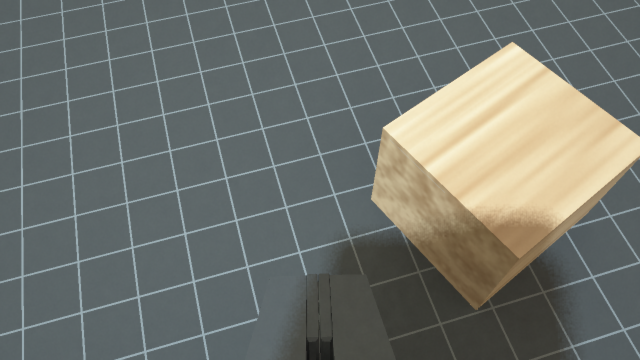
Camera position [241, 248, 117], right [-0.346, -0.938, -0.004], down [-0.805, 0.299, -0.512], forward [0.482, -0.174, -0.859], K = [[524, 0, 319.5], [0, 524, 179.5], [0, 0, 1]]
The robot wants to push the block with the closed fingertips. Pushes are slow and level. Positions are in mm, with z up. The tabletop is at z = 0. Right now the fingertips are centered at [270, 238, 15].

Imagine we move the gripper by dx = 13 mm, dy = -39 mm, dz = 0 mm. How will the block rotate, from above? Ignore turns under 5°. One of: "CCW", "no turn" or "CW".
no turn

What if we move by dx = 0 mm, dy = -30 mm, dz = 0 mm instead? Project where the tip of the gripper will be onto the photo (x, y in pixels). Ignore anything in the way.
[456, 259]
